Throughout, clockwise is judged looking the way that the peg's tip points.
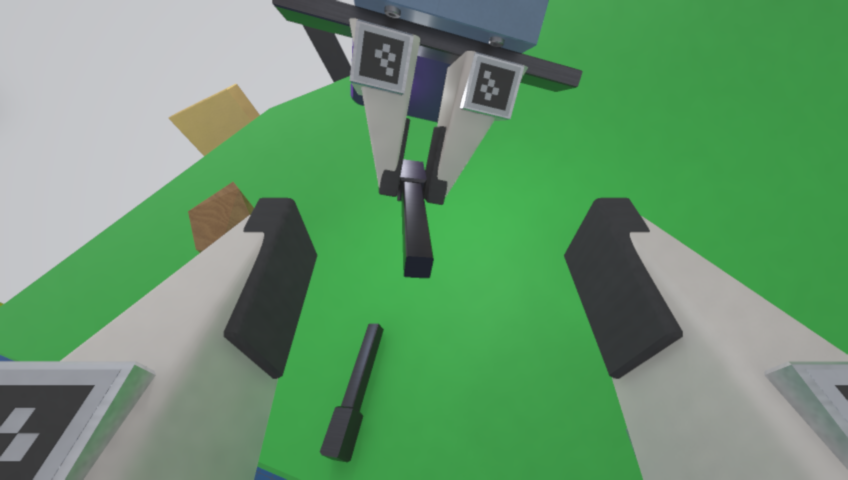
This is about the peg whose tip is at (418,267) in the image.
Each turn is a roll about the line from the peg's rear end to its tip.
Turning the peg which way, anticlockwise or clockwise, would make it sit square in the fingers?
Anticlockwise
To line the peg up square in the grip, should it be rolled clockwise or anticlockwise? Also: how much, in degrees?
Anticlockwise, 5°
